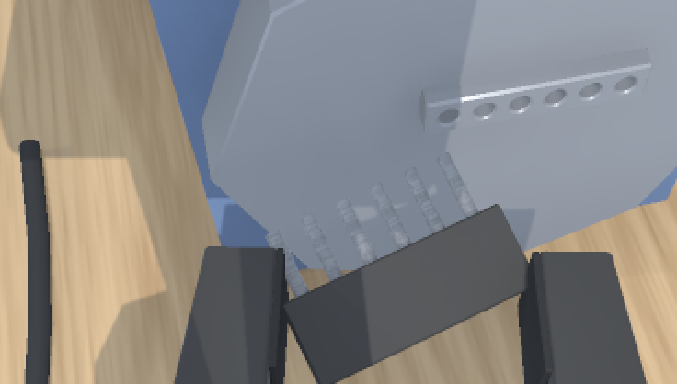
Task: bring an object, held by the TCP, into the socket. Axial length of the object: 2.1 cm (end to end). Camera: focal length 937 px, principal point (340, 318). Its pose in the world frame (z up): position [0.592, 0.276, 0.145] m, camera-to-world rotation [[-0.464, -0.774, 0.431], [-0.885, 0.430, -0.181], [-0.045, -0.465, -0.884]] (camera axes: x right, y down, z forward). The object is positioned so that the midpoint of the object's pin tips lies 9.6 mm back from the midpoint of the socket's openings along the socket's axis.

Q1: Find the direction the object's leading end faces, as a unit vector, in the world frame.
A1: [0.93, -0.01, 0.38]

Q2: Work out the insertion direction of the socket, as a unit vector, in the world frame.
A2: [0.96, -0.29, 0.00]

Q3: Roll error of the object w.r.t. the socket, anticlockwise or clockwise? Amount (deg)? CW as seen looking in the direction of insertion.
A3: 1° clockwise

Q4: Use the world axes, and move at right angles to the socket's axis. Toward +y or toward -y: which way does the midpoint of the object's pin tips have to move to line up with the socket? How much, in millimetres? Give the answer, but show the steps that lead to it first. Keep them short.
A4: Move to the right ≈ 26.8 mm, along [-0.28, -0.93, 0.24]
Move away from the viewer ≈ 6.3 mm, along [-0.07, -0.23, -0.97]
y: 26.8 × -0.93 + 6.3 × -0.23 = -26.4 mm
So: 26.4 mm -y

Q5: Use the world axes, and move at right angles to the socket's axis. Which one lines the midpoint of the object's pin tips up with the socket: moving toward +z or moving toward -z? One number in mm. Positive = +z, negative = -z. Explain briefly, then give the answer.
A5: Move to the right ≈ 26.8 mm, along [-0.28, -0.93, 0.24]
Move away from the viewer ≈ 6.3 mm, along [-0.07, -0.23, -0.97]
z: 26.8 × 0.24 + 6.3 × -0.97 = 0.3 mm
So: 0.3

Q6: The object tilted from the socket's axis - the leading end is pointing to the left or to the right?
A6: Left

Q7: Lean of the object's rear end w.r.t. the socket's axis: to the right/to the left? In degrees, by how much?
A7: 9° right

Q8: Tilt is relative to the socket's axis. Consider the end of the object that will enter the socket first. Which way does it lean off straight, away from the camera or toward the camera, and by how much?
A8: Toward the camera, 26°

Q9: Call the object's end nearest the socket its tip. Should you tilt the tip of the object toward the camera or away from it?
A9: away

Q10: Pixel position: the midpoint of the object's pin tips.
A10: (358, 193)

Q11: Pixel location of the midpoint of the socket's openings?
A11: (538, 101)

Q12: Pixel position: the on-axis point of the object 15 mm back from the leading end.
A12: (407, 294)

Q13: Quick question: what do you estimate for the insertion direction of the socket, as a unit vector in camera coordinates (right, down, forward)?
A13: [-0.19, -0.86, 0.46]

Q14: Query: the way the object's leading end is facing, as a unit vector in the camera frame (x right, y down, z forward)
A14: [-0.44, -0.90, 0.07]

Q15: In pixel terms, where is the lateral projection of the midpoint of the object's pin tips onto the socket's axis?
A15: (558, 155)

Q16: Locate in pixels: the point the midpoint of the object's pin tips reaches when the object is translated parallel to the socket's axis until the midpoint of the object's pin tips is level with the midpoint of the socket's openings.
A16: (344, 138)

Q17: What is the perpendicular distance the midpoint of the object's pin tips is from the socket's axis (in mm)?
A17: 27.5
